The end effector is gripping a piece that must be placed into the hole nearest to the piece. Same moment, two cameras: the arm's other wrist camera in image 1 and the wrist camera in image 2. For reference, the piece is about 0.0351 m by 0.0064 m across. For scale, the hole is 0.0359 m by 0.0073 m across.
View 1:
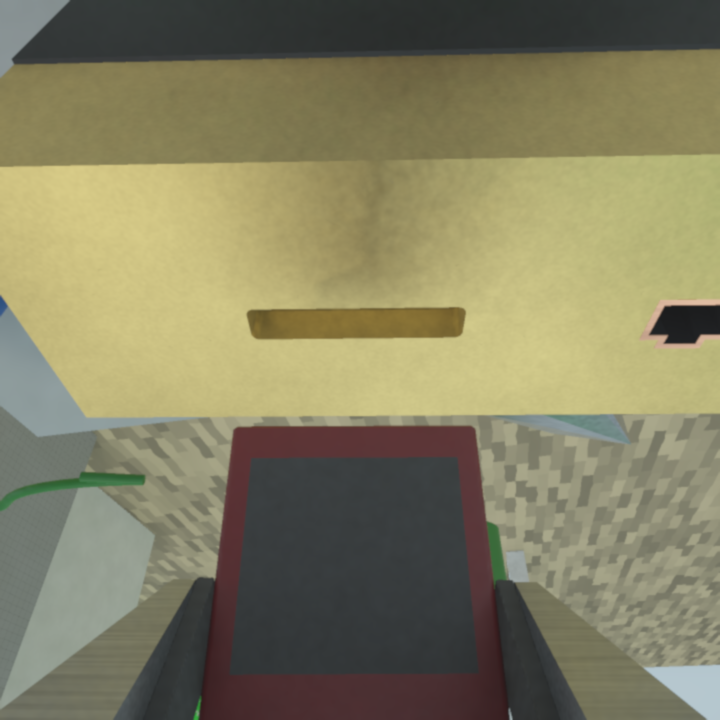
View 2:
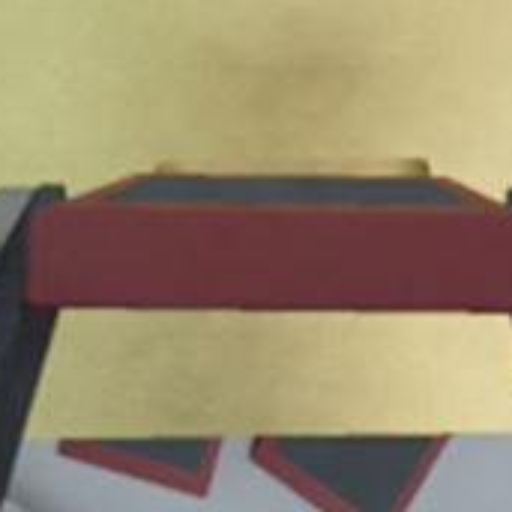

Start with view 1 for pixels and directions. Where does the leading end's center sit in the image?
(354, 433)

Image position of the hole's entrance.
(356, 323)

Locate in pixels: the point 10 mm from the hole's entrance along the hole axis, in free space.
(355, 370)

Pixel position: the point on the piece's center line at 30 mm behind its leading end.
(354, 662)

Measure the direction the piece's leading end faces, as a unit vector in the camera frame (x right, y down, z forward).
[0.00, -0.86, 0.51]

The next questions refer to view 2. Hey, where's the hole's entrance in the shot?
(292, 188)

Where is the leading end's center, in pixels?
(291, 205)

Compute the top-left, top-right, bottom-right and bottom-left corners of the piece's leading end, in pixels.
(134, 176), (449, 180), (451, 234), (131, 230)

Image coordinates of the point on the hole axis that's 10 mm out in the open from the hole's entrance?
(291, 211)

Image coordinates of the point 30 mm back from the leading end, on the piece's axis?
(283, 247)

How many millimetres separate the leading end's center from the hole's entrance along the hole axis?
19 mm

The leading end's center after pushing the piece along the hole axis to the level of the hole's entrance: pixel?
(292, 163)

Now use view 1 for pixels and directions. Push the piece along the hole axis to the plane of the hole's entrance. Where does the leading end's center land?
(356, 336)

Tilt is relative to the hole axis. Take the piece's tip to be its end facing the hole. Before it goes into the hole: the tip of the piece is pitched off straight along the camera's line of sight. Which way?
Toward the lens

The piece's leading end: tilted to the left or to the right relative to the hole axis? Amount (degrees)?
left, 1 degree

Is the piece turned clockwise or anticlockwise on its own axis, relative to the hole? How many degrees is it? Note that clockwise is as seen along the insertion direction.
clockwise, 1 degree

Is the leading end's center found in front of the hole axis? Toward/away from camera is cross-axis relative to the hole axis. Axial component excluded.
no

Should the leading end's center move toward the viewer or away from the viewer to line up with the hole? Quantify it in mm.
toward, 3 mm
